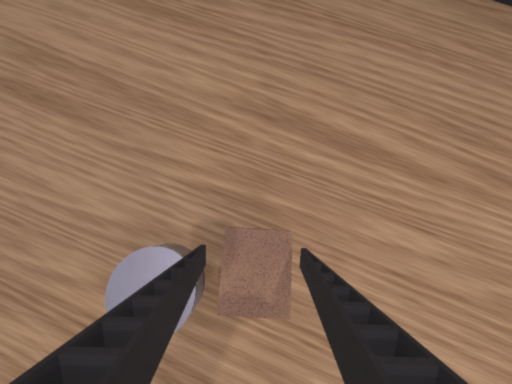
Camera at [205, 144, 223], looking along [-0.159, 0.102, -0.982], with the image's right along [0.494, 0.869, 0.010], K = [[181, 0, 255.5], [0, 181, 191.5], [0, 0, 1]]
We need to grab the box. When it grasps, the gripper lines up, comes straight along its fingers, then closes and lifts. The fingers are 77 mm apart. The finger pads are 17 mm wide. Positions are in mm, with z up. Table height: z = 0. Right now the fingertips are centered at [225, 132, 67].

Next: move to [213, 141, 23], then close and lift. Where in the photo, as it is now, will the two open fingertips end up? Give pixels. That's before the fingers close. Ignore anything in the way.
[219, 233] and [291, 236]

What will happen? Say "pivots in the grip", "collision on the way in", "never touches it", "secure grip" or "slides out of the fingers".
secure grip

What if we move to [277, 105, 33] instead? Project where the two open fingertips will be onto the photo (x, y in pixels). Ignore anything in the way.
[215, 313] and [296, 316]

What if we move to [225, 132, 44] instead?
[212, 250] and [294, 253]
